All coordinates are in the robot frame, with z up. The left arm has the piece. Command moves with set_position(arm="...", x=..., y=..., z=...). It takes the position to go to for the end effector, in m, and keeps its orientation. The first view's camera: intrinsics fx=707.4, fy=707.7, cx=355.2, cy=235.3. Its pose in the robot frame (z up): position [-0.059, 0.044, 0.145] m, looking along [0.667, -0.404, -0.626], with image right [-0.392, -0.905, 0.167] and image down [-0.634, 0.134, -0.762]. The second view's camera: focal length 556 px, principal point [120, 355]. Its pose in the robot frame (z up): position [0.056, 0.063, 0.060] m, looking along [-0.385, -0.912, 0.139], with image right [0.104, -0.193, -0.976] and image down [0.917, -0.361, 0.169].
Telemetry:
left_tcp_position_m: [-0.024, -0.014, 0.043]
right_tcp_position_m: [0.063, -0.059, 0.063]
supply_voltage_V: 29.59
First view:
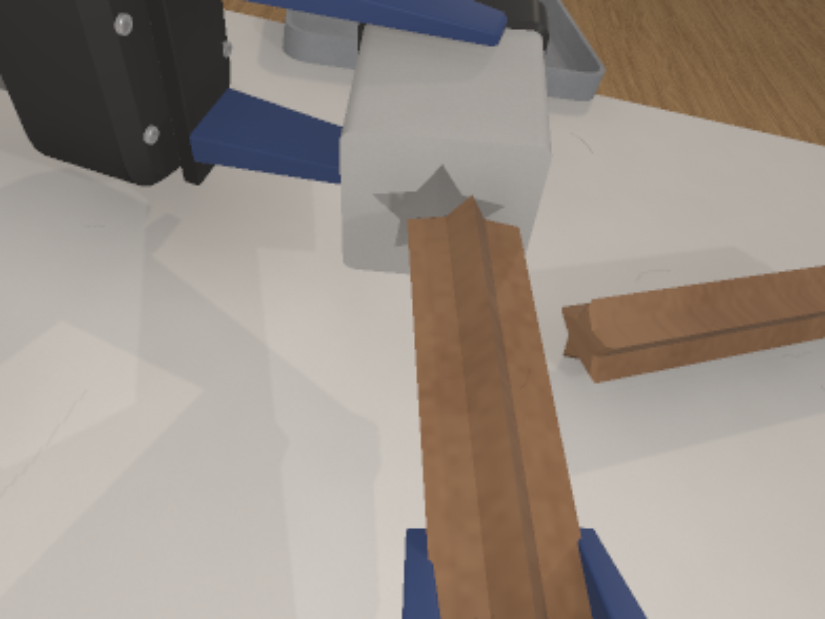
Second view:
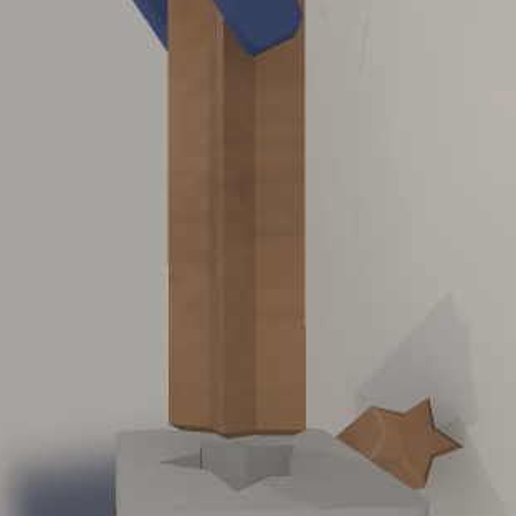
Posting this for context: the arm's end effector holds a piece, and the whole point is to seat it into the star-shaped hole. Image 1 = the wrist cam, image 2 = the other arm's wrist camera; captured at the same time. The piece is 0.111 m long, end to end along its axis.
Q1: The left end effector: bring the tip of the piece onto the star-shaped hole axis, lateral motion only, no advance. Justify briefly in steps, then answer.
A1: Now at [-0.024, -0.014, 0.043]
Move by [0.002, 0.004, 0.000]
x: -0.024 + 0.002 = -0.022
y: -0.014 + 0.004 = -0.010
z: 0.043 + 0.000 = 0.043
Answer: set_position(arm="left", x=-0.022, y=-0.010, z=0.043)
